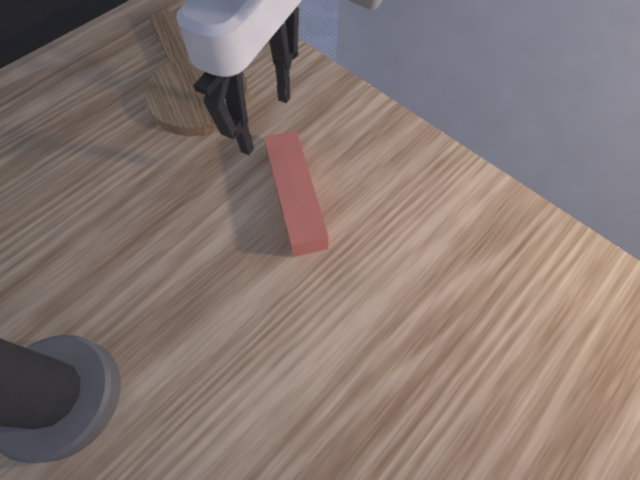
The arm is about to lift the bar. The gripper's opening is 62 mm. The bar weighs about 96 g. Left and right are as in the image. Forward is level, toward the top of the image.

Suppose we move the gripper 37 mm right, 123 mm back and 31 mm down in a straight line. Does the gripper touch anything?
Yes.
